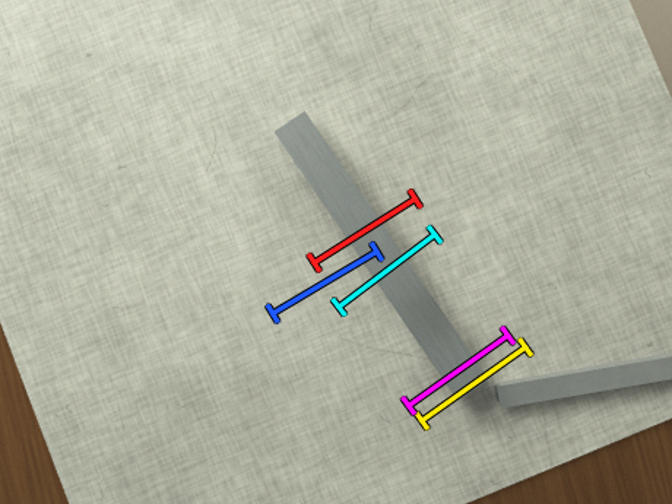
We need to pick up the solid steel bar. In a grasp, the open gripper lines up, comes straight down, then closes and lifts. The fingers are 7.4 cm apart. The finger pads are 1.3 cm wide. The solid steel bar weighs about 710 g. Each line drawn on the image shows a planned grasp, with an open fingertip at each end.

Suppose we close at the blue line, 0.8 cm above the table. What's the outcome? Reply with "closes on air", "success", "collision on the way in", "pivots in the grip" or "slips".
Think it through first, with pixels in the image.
Open fingertips: [272, 313] and [376, 251]
Way in: a finger hits the solid steel bar at [384, 261].
Answer: collision on the way in
